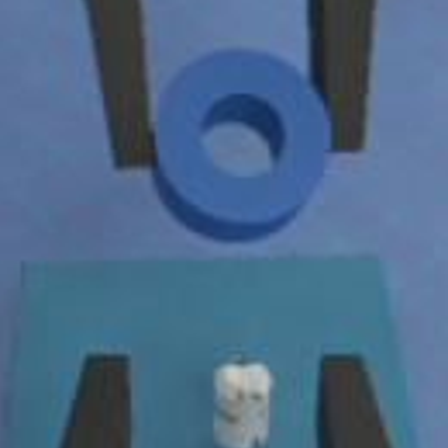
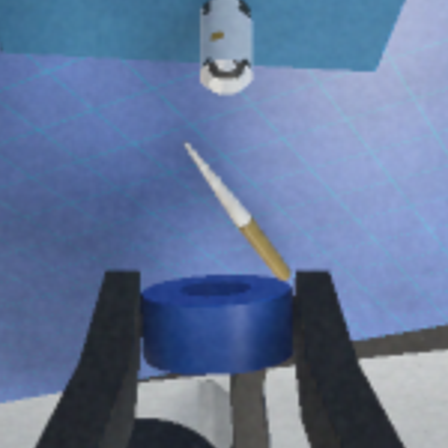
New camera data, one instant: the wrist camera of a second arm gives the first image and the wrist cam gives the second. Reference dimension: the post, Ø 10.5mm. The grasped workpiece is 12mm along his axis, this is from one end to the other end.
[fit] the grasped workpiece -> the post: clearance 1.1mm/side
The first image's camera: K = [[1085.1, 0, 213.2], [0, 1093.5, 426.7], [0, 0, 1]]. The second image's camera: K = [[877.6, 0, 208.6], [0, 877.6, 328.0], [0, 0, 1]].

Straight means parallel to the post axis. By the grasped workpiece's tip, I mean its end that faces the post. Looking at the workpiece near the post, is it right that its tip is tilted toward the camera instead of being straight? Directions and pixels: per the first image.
No
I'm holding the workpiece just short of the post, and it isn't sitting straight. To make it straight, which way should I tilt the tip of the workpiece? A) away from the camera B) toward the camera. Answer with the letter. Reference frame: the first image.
B
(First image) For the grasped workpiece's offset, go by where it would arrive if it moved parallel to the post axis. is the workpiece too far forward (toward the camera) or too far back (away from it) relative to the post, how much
too far back, 4 mm
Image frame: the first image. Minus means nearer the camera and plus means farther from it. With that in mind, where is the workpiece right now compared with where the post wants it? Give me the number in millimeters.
+4 mm
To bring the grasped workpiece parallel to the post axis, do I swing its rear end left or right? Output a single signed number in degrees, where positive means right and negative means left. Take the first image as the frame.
-8
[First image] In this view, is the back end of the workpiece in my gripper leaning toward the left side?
No
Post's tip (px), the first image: (242, 372)
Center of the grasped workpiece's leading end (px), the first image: (232, 161)
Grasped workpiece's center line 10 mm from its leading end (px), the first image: (241, 138)
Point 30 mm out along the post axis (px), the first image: (246, 249)
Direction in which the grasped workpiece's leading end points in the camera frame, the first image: [-0.12, 0.10, 0.99]
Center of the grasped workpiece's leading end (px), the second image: (215, 288)
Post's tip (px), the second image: (226, 84)
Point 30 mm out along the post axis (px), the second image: (227, 222)
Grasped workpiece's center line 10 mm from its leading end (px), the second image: (218, 344)
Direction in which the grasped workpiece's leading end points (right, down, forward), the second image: [-0.05, -0.97, -0.24]
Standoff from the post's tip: 45 mm
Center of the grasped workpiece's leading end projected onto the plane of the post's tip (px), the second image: (215, 72)
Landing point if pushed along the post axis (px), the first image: (228, 358)
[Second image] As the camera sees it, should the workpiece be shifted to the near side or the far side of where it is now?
the far side
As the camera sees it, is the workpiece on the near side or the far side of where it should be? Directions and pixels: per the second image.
the near side
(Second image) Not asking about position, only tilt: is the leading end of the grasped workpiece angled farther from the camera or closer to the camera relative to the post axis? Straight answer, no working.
Closer
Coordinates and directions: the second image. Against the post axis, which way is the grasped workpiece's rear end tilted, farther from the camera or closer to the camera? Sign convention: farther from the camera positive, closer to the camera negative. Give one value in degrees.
34
